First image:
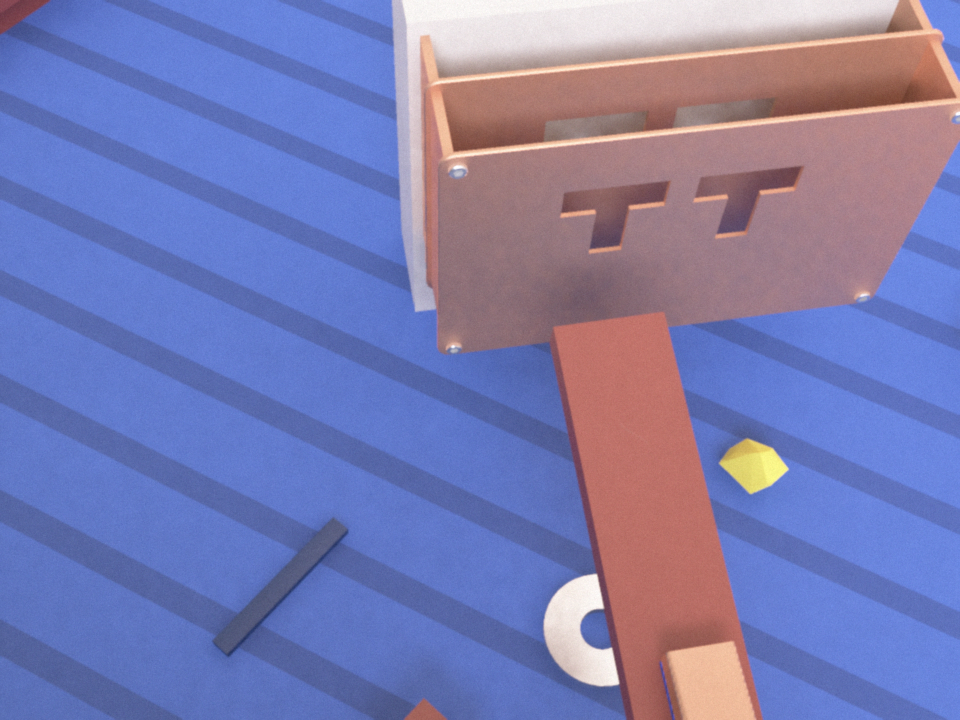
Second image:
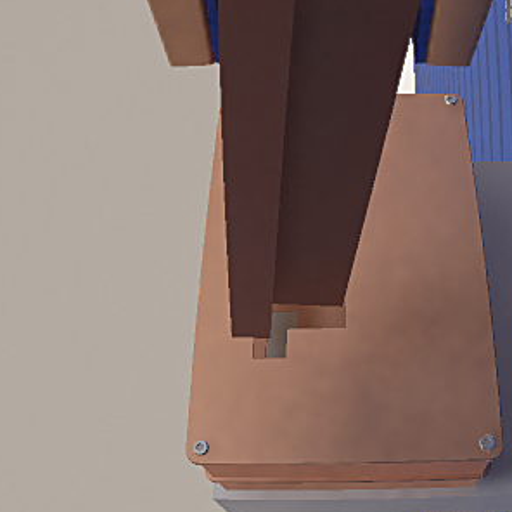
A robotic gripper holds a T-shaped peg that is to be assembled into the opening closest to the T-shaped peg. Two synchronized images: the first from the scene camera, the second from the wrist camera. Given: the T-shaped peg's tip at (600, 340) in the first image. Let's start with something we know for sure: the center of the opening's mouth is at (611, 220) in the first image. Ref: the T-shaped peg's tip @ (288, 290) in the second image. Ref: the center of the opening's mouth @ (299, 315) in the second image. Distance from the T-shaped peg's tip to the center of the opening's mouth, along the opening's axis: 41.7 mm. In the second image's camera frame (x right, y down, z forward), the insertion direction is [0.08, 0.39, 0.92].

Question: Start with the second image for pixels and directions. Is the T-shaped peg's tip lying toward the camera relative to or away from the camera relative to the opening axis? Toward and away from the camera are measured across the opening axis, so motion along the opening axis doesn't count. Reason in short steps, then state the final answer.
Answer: The second image: tip at (288, 290), opening at (299, 315)
The first image: tip at (600, 340), opening at (611, 220)
Let g be the gap along the axis, d the offset away from the second image's camera, and s the offset to the right in the second image
s ≈ -1.6 mm
In the second image it looks 8.0 mm out along the axis: 0.45 g + 0.89 d + 0.01 s = 8.0
In the first image it looks 32.9 mm out along the axis: 0.82 g + 0.03 d + 0.58 s = 32.9
Solving: g = 41.7 mm, d = -12.1 mm
=> Toward
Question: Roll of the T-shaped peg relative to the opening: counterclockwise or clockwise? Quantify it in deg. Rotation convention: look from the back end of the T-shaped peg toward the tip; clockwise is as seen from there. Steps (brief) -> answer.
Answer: Across its tip, its midline runs from (234, 287) to (342, 292)
Matched to the opening, that would run from (234, 287) to (342, 292)
So it's rolled about 0°
=> 0°
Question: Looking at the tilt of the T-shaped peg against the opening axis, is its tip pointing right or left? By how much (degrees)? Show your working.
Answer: Tip at (288, 290)
50 mm back along its center line: (299, 186)
If it were straight, that would be at (263, 188)
The difference has a component of 35.5 px right
At about 4.31 px/mm, that's 35.5 / 4.31 = 8.2 mm
Its back end leans asin(8.2 / 50) = 9° that way, so its tip points left
=> 9° left
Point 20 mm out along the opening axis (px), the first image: (625, 272)
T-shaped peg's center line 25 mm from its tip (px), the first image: (618, 421)
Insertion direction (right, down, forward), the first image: [-0.17, -0.85, 0.50]
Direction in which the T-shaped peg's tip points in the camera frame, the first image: [-0.17, -0.92, 0.35]
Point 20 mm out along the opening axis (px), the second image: (293, 288)
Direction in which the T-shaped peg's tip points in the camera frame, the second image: [-0.09, 0.40, 0.91]
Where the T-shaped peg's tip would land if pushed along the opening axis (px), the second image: (302, 347)
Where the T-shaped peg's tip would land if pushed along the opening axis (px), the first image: (571, 227)
